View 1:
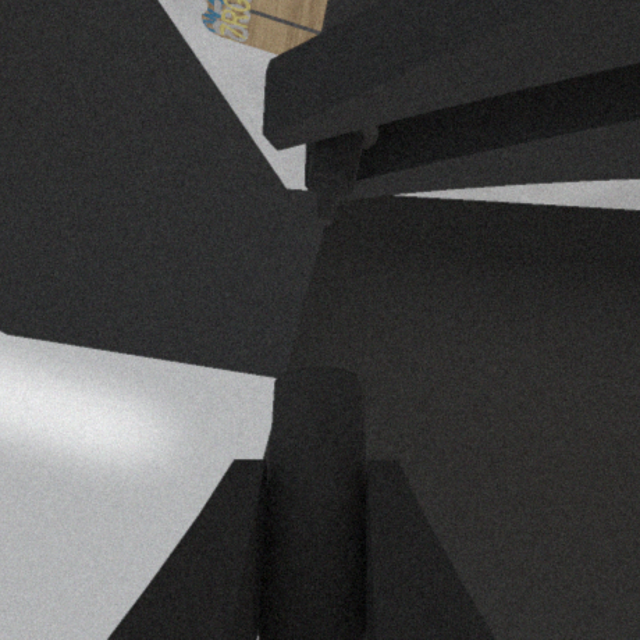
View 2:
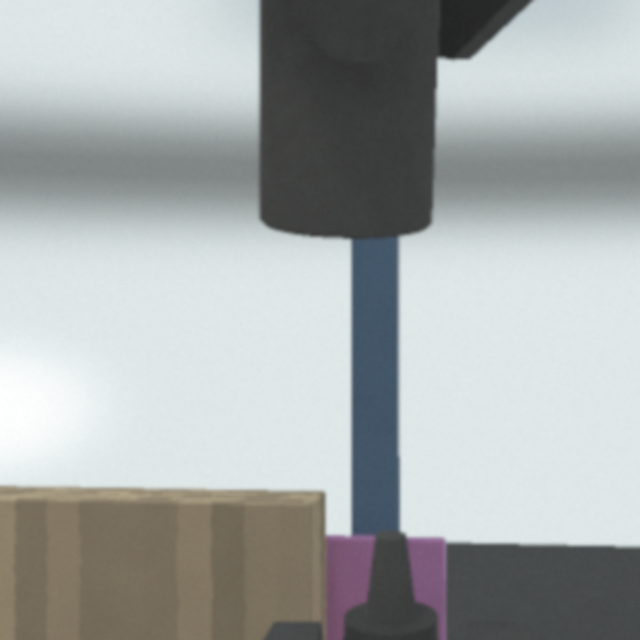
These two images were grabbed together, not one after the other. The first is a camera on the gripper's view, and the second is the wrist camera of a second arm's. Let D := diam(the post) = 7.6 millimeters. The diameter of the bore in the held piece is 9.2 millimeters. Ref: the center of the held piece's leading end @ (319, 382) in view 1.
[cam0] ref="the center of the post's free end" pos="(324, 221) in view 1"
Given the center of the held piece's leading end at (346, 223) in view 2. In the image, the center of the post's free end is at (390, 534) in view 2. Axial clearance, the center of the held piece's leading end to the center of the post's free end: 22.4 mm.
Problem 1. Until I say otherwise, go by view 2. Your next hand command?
Swing the held piece's back end 9.1° further from the camera, pivoting on its leading end. Shift the held piece 3 mm to the right and 2 mm further from the camera. Then push it straight on.

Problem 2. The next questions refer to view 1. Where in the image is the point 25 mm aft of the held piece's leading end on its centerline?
(313, 597)

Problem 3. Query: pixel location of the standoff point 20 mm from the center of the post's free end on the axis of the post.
(300, 357)

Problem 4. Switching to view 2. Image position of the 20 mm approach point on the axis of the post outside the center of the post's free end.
(390, 257)

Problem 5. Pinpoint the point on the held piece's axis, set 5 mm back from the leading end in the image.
(347, 150)

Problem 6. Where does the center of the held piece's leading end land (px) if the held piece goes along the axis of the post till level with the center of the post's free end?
(348, 542)

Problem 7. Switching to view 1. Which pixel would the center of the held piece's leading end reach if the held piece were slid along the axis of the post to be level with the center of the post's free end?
(343, 230)
